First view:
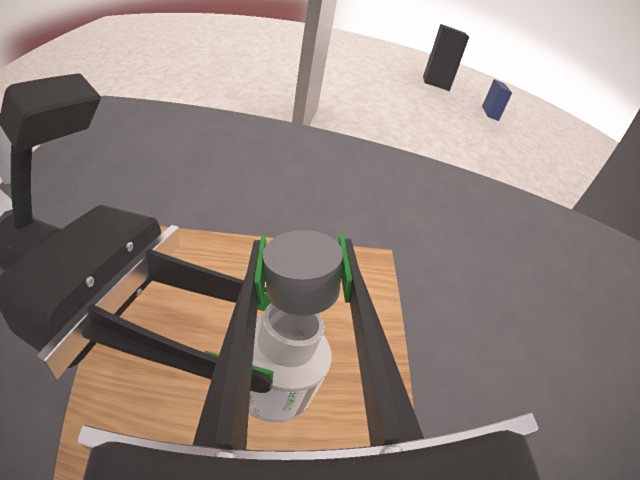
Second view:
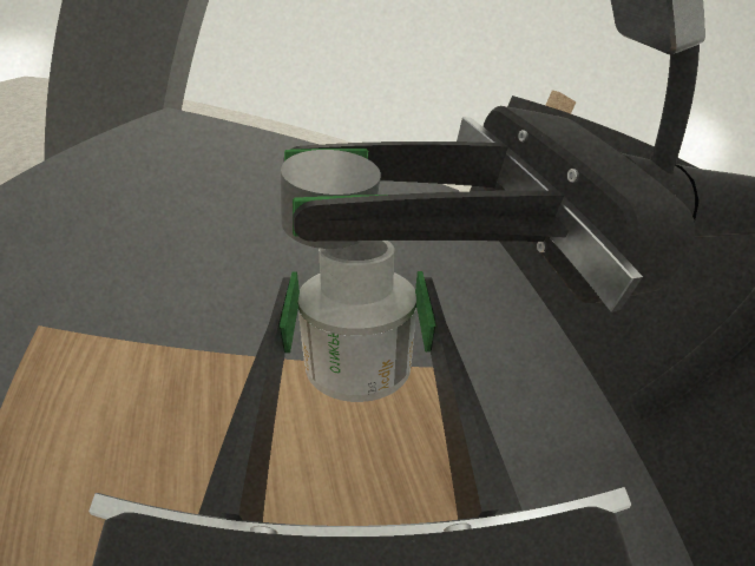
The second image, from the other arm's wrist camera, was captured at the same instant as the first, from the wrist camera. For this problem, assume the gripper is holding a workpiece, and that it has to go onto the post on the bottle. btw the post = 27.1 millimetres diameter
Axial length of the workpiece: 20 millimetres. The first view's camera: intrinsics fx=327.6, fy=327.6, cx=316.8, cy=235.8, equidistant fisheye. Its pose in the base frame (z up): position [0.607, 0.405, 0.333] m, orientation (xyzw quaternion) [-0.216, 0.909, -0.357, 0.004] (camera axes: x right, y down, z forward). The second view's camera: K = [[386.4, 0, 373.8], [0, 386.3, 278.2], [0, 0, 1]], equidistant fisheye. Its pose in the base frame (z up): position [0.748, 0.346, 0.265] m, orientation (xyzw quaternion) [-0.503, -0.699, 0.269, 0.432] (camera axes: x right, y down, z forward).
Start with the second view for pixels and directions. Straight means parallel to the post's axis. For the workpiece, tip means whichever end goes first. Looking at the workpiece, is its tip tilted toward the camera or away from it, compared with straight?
away
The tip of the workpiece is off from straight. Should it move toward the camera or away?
toward
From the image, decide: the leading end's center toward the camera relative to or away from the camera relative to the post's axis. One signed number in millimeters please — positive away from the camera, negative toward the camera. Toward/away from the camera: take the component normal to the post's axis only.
0
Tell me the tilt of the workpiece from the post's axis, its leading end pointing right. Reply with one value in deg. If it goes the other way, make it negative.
-6
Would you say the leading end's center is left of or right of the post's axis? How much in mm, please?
left, 10 mm
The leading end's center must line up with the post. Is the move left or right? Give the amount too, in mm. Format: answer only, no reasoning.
right, 10 mm
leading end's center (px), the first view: (303, 288)
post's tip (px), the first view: (294, 320)
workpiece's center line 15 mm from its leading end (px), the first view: (302, 262)
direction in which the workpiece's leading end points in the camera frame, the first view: [-0.01, 0.82, 0.57]
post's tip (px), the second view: (356, 247)
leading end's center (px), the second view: (327, 221)
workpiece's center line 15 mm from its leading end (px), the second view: (329, 182)
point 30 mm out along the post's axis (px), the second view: (356, 163)
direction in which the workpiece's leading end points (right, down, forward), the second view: [-0.13, 0.74, 0.66]
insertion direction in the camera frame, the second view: [-0.01, 0.88, 0.47]
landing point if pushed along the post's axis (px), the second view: (328, 248)
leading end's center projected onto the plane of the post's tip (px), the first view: (298, 305)
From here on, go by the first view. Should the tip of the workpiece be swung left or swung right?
It should be swung left.
